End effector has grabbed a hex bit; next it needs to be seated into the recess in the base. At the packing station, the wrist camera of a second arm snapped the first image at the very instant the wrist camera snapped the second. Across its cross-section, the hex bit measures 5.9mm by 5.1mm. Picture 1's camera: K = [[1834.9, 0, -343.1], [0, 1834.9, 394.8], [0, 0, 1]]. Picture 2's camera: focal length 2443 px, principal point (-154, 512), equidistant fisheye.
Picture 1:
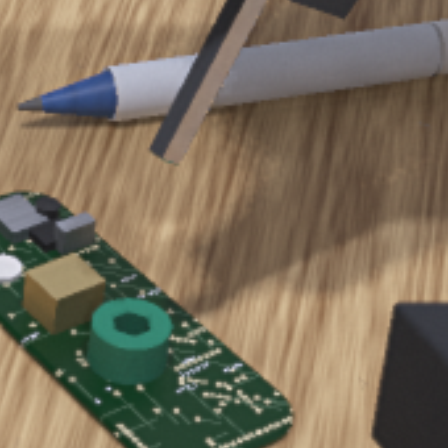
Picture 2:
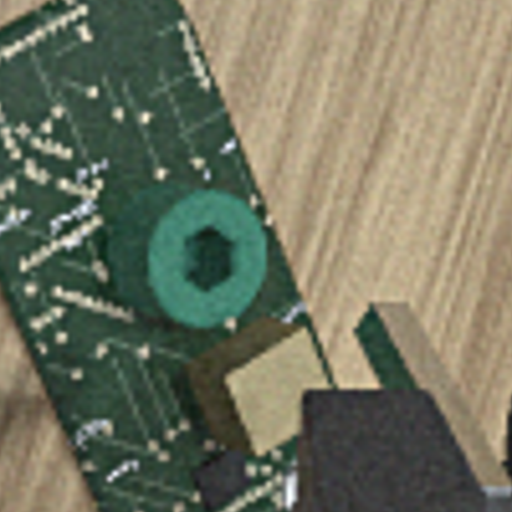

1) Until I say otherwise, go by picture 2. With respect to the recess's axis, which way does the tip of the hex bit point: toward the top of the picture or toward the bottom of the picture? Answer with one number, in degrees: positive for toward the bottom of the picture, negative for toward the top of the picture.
-17
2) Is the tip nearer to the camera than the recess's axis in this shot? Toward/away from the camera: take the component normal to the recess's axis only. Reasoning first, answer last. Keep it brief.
Picture 2: tip at (387, 330), recess at (210, 259)
Picture 1: tip at (164, 156), recess at (131, 321)
Let g be the gap along the axis, d the offset away from picture 2's camera, and s the offset downward in picture 2
s ≈ 2.3 mm
In picture 2 it looks 15.4 mm out along the axis: 0.53 g + 0.85 d - 0.01 s = 15.4
In picture 1 it looks 25.7 mm out along the axis: 0.77 g - 0.02 d + 0.64 s = 25.7
Solving: g = 31.4 mm, d = -1.5 mm
Final answer: Yes
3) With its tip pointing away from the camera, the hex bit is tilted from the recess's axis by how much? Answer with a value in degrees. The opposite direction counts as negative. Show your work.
Tip at (387, 330)
10 mm back along its center line: (411, 374)
If it were straight, that would be at (459, 349)
The difference has a component of 33.3 px nearer to the camera
At about 10.08 px/mm, that's 33.3 / 10.08 = 3.3 mm
Its back end leans asin(3.3 / 10) = 19° that way, so its tip points further from the camera
Final answer: 19
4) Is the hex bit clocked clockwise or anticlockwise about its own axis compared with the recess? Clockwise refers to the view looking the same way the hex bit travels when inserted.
Clockwise
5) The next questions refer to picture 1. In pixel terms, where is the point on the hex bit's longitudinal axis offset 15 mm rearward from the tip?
(210, 68)
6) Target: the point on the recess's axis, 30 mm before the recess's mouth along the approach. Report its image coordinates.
(153, 172)
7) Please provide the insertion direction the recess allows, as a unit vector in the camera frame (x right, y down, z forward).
[0.07, 0.74, 0.67]
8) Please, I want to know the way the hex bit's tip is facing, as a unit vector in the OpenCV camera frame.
[-0.33, 0.81, 0.48]
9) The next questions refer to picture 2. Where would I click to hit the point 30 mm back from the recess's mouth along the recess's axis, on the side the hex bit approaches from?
(396, 304)
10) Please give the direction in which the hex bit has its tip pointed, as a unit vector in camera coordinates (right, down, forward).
[0.01, -0.41, 0.91]
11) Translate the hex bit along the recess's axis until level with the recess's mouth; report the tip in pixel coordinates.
(192, 280)
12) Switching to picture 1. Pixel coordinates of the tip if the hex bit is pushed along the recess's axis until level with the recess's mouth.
(141, 313)
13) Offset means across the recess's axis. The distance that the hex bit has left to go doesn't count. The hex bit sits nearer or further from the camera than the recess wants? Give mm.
Further, 2.3 mm.
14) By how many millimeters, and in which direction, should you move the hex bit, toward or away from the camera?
2.3 mm toward the camera
